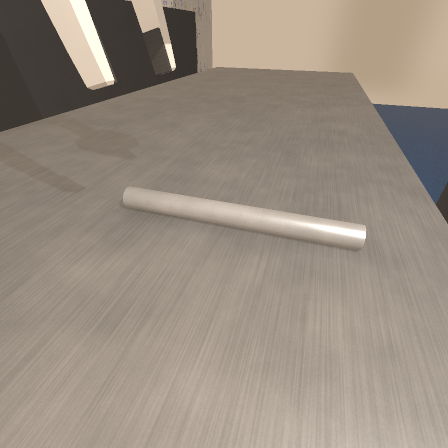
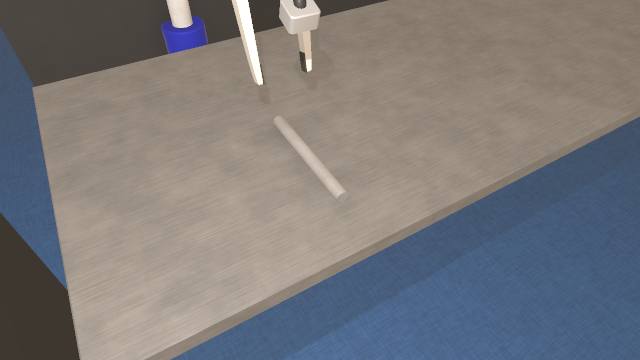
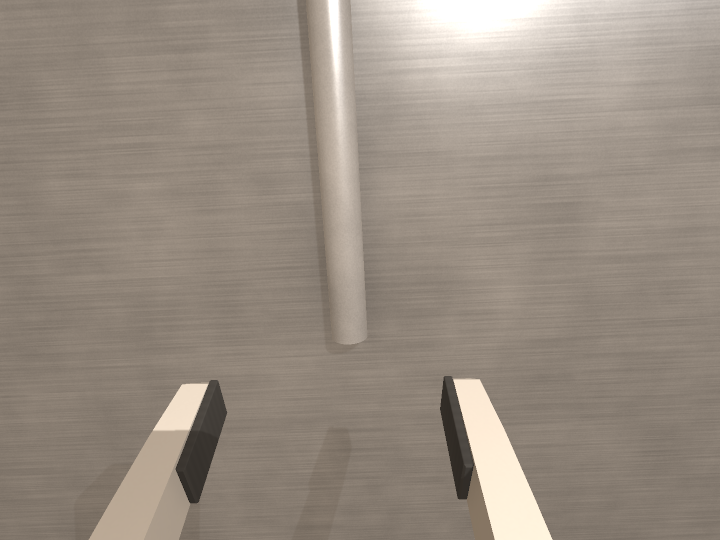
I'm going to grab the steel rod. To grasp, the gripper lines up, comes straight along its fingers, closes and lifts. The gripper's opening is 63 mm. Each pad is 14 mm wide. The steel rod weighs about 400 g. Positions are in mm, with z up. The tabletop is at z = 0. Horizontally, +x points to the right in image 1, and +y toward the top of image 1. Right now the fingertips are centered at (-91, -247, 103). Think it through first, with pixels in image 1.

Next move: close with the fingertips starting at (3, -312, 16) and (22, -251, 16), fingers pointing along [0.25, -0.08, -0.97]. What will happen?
Open fingertips: (280, 242) and (290, 197)
Their height above the table: 16 mm
Way in: clear.
The fingers overlap it by 4 mm from their tips.
They meet a corner or a slope.
That's too steep for friction to hold.
Answer: It slips out of the fingers as they lift.
